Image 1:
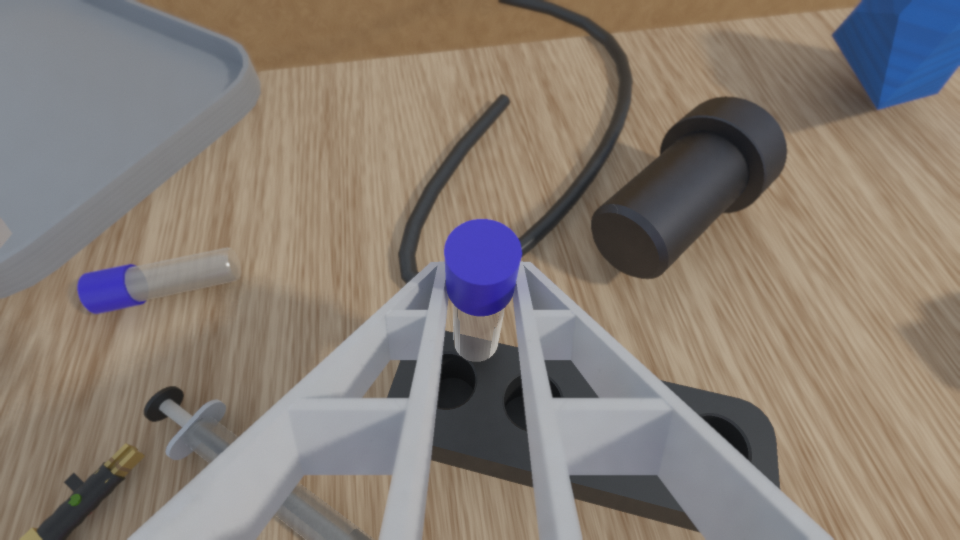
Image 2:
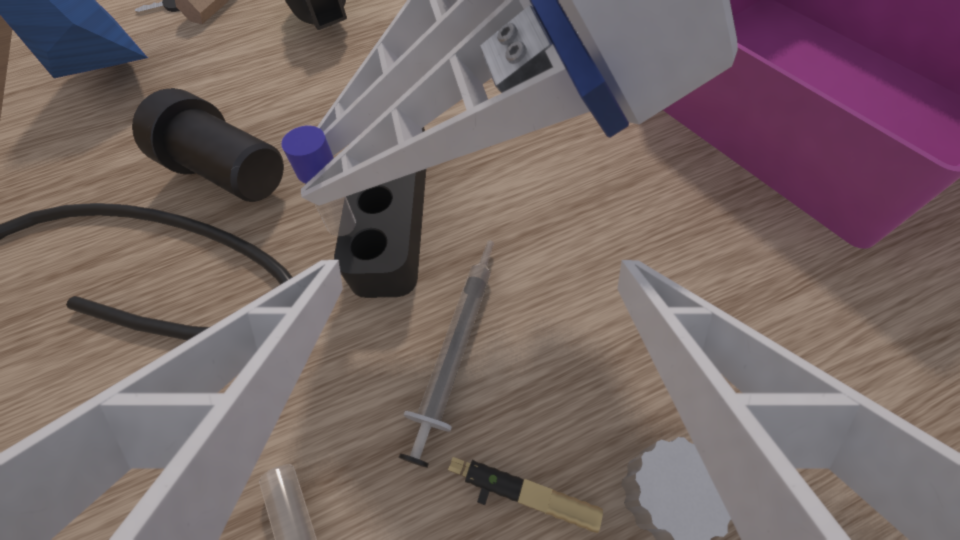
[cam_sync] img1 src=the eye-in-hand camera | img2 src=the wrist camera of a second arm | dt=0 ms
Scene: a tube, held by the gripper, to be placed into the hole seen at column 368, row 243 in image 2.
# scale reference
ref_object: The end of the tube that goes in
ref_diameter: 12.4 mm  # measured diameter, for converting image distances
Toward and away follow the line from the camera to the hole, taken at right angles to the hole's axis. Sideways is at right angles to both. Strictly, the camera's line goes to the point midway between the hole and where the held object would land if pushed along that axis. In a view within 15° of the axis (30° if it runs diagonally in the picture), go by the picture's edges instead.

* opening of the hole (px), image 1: [447, 379]
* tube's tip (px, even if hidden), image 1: [476, 341]
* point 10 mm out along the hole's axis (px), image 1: [444, 366]
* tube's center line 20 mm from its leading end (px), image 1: [478, 311]
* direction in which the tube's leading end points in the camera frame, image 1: [-0.04, 0.49, 0.87]
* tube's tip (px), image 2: [342, 225]
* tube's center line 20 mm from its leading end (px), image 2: [328, 194]
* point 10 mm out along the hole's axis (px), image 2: [361, 230]
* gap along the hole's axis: 6.1 mm
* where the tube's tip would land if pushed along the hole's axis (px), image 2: [346, 233]
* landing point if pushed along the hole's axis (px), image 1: [476, 350]
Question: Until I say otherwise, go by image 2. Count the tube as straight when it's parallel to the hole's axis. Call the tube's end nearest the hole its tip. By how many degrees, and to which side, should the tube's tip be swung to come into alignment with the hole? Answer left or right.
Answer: 3 degrees, right
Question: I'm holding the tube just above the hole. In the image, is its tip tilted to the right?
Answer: No
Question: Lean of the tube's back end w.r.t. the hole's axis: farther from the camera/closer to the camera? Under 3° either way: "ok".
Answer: ok
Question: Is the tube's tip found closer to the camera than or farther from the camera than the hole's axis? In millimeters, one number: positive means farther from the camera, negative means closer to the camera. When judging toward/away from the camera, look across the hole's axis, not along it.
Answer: 10.2
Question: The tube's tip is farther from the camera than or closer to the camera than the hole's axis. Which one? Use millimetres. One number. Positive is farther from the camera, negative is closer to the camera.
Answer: 10.2
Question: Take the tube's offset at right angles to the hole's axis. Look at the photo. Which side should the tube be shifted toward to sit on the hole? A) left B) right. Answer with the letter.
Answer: B
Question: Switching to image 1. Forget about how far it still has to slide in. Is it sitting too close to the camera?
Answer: No
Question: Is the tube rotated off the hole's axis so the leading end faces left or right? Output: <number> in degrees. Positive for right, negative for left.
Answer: -2
